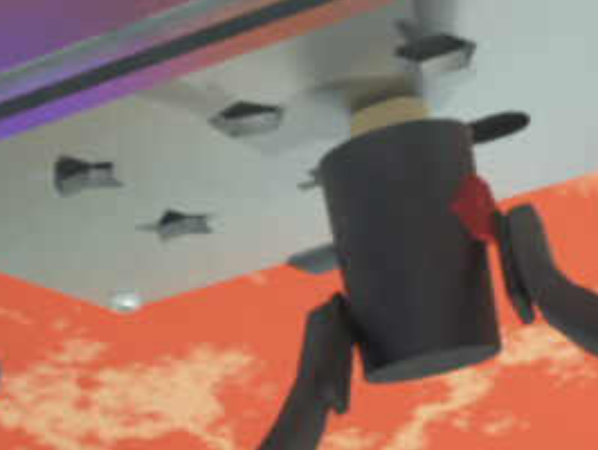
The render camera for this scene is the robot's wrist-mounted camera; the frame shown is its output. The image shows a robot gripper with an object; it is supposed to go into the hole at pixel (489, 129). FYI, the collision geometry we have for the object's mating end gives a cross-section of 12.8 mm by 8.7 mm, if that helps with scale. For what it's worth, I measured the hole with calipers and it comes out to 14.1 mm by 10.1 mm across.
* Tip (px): (386, 114)
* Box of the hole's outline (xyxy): [448, 111, 530, 146]
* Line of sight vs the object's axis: 64 degrees
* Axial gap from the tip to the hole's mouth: 0.8 mm
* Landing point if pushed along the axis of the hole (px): (385, 109)
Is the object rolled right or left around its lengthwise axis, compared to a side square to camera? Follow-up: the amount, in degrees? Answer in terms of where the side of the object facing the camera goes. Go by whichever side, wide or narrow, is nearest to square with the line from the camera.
22 degrees left
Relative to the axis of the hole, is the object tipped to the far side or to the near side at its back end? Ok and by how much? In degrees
0 degrees
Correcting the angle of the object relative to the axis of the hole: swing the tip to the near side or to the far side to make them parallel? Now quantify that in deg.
0 degrees
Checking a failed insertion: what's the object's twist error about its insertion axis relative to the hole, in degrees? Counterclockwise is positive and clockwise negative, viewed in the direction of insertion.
5°
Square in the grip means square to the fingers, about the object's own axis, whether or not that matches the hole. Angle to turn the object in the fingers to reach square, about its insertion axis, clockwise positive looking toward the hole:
+5°
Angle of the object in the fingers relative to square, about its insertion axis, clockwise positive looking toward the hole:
-5°
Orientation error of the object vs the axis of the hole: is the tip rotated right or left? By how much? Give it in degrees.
0 degrees
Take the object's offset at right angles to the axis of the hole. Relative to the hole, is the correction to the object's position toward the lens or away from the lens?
Away from the lens
